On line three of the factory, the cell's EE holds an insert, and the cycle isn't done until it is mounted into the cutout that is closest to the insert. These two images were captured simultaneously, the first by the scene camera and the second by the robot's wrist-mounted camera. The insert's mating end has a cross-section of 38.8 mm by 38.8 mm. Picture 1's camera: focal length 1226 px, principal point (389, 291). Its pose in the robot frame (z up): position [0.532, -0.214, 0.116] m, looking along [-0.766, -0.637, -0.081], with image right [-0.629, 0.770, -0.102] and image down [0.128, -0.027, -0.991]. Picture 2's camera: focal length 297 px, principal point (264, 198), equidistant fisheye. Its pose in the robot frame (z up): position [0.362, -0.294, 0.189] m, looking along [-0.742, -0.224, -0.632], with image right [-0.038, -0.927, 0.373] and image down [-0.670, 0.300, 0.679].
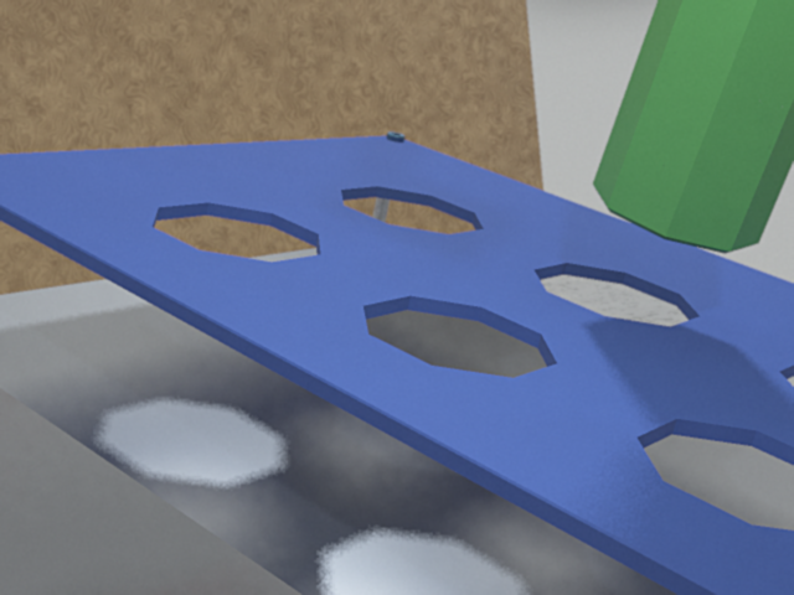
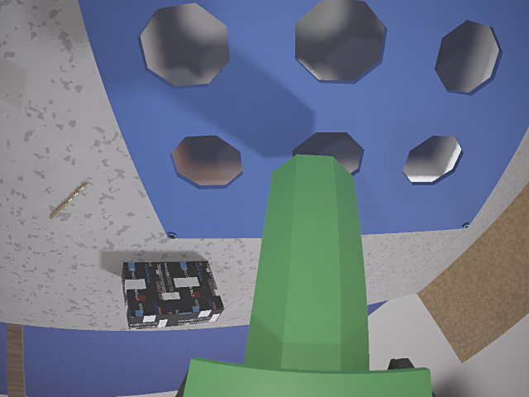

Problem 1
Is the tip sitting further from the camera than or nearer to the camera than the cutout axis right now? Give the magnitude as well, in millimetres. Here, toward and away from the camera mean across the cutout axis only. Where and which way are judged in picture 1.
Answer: nearer, 12 mm
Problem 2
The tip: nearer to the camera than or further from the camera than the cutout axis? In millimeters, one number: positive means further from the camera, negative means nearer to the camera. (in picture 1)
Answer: -12
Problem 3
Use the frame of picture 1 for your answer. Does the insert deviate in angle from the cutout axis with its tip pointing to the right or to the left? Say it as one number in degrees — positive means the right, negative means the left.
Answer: -5.0
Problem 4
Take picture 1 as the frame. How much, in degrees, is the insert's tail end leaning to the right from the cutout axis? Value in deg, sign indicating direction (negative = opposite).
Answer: 5.0
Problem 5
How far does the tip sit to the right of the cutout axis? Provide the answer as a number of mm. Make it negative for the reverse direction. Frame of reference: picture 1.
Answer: 9
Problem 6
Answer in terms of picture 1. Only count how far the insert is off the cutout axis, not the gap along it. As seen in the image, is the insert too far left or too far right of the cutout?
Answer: Too far right
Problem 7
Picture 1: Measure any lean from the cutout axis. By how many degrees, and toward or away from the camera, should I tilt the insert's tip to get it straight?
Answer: 3.8 degrees, toward the camera.
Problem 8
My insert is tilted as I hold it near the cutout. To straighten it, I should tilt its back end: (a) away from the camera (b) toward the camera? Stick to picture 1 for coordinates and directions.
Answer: a
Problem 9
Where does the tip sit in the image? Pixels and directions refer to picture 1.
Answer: (672, 217)
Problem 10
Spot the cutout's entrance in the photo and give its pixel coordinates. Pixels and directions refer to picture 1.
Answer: (615, 292)
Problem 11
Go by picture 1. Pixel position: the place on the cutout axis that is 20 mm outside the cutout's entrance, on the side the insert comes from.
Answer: (635, 219)
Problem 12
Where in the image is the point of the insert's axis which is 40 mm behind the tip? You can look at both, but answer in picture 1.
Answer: (734, 59)
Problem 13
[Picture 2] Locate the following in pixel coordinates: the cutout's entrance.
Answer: (327, 161)
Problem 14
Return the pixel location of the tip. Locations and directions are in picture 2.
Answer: (311, 184)
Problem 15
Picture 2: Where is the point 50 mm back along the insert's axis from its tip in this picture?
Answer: (310, 275)
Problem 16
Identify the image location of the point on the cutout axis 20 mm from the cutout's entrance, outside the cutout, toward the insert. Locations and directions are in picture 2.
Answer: (333, 186)
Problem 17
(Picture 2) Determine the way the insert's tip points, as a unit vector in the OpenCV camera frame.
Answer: [0.11, -0.72, 0.68]
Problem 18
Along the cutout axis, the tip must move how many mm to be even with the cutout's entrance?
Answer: 25 mm
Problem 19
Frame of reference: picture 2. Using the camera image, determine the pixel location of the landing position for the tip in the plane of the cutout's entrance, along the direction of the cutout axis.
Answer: (306, 152)
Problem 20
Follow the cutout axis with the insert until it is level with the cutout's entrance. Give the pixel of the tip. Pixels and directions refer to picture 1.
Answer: (645, 314)
